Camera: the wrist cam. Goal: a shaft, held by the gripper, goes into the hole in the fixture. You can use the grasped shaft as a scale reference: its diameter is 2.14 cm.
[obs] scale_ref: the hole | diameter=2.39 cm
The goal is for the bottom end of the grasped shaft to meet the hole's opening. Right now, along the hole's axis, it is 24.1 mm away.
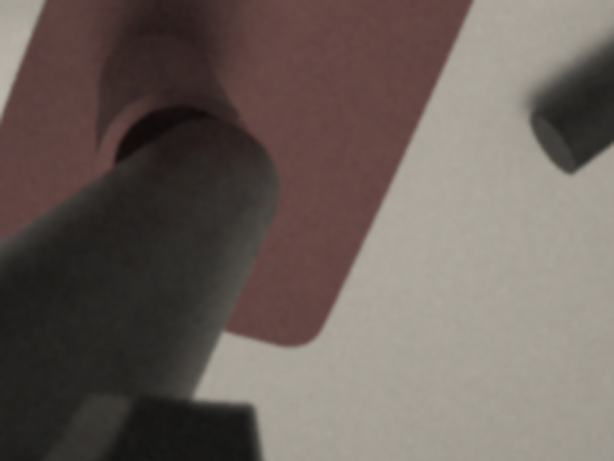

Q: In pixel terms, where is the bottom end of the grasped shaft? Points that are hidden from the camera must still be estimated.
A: (210, 187)

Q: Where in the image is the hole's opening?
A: (178, 168)

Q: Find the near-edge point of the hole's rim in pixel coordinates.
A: (158, 108)

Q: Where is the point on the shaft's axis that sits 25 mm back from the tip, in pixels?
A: (170, 234)

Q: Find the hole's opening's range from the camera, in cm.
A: 14.8 cm

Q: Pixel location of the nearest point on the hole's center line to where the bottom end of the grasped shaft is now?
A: (194, 220)

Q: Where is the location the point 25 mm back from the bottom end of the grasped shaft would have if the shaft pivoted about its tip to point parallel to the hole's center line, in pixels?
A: (238, 258)

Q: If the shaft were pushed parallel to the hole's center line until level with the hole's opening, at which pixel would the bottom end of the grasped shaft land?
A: (192, 140)

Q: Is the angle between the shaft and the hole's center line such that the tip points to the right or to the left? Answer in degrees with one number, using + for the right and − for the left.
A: +16

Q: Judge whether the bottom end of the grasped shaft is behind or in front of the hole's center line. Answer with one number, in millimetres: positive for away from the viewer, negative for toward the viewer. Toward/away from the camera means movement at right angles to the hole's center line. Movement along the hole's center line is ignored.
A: -4

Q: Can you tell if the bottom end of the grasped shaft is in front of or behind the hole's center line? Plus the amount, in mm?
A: 4 mm in front

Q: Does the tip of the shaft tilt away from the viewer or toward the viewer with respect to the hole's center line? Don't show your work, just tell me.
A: away

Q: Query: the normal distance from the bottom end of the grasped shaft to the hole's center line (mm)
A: 6
